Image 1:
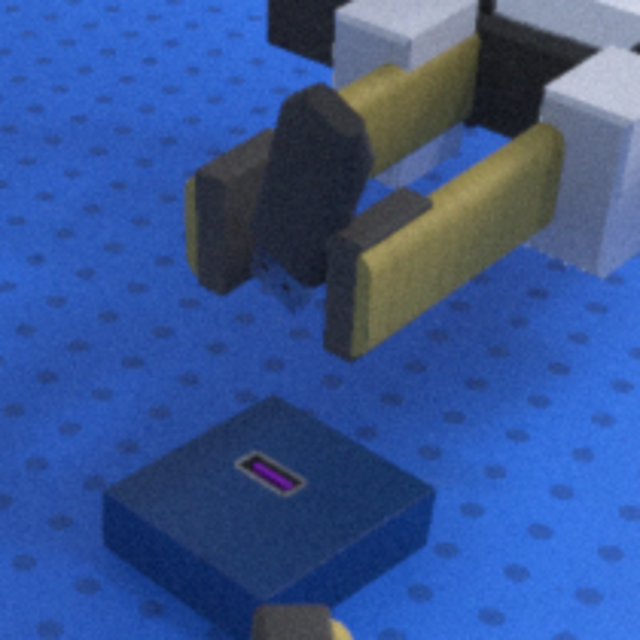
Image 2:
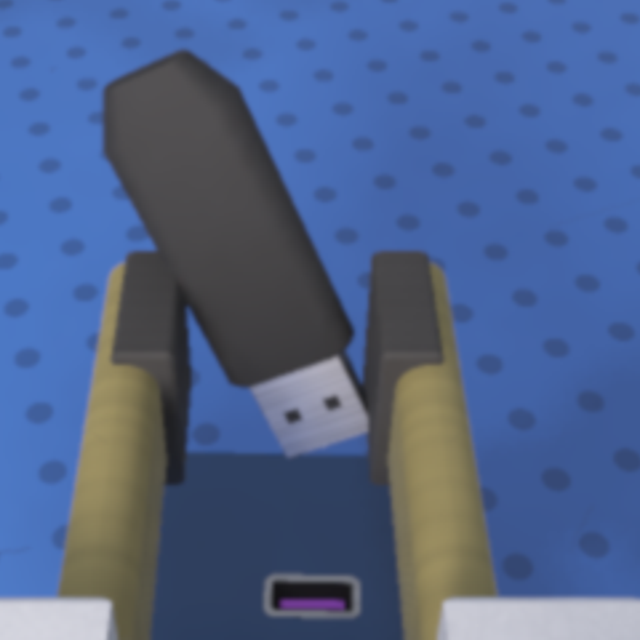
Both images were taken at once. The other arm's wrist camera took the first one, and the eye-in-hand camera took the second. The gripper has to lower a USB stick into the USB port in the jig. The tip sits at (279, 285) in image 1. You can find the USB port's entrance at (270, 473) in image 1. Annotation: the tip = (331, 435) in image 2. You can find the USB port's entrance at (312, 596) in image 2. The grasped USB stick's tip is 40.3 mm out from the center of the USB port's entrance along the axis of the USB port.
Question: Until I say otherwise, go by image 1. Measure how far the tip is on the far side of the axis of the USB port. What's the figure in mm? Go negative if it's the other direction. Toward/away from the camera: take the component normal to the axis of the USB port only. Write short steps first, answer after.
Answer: Image 1: tip at (279, 285), USB port at (270, 473)
Image 2: tip at (331, 435), USB port at (312, 596)
Let g be the gap along the axis, d the offset away from image 1's camera, and s the offset to the right in image 1
s ≈ -1.3 mm
In image 1 it looks 32.7 mm out along the axis: 0.8 g + 0.6 d = 32.7
In image 2 it looks 20.0 mm out along the axis: 0.49 g - 0.64 d - 0.59 s = 20.0
Solving: g = 40.3 mm, d = 0.8 mm
Final answer: 0.8

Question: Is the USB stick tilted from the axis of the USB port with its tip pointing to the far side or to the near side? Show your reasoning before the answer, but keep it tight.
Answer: If it were straight, the USB stick would be seen about 60° from end-on
It's seen about 30° from end-on
Its rear end leans 60 - 30 = 30° to the near side, so its tip points to the far side
Final answer: Far side

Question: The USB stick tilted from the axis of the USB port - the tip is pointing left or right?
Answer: Left
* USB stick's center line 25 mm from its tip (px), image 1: (303, 208)
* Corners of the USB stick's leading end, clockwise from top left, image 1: (246, 270), (264, 254), (311, 301), (293, 316)
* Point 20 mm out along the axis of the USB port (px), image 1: (277, 386)
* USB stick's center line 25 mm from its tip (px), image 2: (247, 270)
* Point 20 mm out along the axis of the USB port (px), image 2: (315, 523)
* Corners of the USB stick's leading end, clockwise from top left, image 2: (289, 439), (375, 410), (375, 430), (287, 459)
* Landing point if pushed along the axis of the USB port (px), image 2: (322, 595)
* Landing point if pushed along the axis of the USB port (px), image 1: (264, 470)

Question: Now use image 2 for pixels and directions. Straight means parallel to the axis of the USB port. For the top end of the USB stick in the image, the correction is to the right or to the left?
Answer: right

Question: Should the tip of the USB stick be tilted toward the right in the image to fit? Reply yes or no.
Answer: no

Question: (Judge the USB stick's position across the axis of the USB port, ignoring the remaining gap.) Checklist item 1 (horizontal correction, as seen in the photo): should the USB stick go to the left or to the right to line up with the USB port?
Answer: Left
